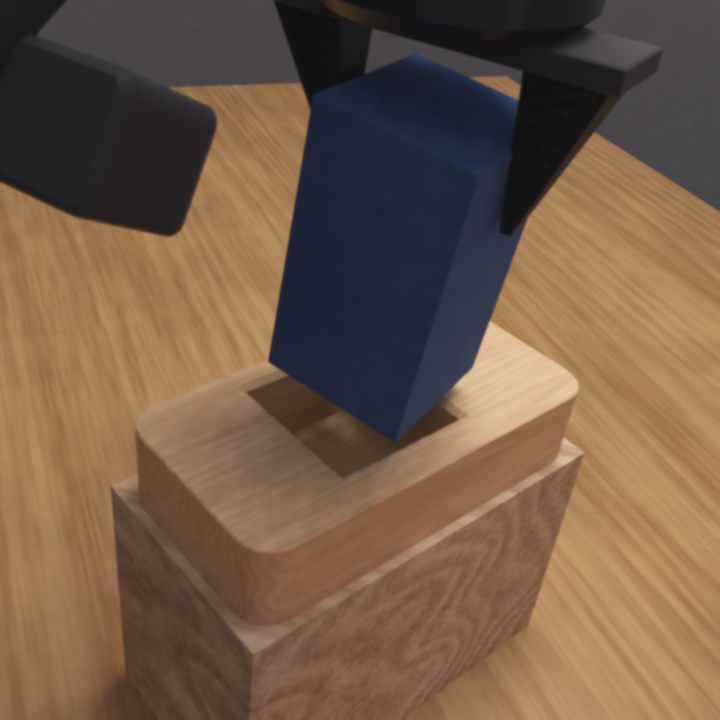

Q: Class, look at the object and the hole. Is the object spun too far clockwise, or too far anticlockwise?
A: anticlockwise
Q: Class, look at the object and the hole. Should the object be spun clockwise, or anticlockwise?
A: clockwise
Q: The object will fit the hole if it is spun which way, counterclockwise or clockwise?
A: clockwise
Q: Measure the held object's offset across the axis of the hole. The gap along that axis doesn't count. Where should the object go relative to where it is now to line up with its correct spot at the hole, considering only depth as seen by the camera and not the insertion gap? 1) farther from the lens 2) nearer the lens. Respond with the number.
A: 2
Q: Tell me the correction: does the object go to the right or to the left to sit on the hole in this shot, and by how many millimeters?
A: To the left, 5 millimeters
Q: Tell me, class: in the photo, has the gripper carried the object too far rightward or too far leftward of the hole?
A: It has carried it too far rightward.
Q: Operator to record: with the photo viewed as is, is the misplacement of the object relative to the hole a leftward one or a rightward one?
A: Rightward
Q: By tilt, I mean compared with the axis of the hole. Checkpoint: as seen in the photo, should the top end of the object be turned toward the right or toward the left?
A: left
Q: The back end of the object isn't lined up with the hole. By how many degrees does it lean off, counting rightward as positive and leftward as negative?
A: +6°
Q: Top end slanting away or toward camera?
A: toward
